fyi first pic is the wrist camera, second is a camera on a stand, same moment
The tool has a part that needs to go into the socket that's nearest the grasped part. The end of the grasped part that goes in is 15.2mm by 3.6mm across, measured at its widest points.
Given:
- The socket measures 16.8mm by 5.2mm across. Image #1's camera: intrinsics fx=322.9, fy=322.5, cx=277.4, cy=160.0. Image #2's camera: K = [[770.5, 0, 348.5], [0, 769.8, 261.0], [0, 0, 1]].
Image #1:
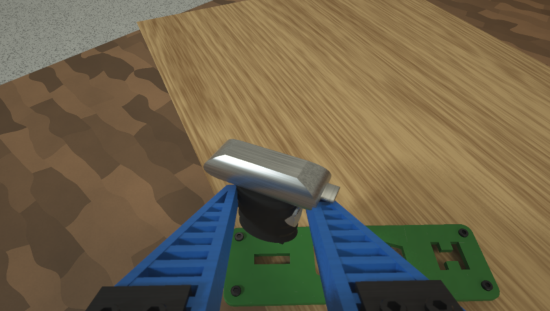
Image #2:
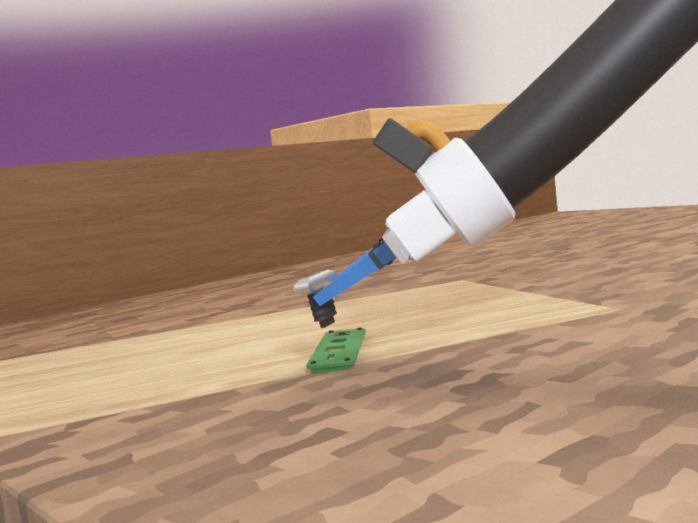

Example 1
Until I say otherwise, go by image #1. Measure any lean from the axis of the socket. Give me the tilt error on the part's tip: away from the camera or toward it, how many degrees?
Toward the camera, 8°

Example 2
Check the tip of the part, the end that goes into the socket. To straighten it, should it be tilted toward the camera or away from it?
Away from it

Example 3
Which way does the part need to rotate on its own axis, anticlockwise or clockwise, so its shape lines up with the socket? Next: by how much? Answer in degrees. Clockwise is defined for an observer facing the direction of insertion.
Anticlockwise, 27°

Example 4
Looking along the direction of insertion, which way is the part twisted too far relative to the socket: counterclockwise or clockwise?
clockwise

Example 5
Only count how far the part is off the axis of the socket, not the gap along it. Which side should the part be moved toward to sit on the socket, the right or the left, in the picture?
right

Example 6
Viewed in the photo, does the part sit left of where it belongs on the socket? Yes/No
Yes

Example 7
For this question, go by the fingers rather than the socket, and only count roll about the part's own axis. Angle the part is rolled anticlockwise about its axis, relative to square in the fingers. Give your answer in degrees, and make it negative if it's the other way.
-27

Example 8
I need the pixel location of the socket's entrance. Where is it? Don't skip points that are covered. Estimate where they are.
(272, 258)

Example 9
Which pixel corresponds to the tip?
(268, 234)

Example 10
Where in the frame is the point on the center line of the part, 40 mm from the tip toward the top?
(266, 160)

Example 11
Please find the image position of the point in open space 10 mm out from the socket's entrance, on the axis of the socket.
(272, 249)

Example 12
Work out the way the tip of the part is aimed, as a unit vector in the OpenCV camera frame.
[0.00, 0.76, 0.65]

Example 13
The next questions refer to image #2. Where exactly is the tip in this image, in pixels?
(328, 325)

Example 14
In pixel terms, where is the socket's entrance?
(330, 356)

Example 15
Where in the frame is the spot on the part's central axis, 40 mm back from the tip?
(314, 275)

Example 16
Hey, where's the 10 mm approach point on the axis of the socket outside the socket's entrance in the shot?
(329, 344)

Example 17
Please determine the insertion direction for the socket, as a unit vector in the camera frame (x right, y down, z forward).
[0.12, 0.99, 0.11]

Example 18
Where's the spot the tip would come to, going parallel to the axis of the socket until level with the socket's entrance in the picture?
(331, 357)

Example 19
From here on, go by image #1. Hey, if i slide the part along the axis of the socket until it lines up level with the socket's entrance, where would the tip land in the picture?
(268, 261)
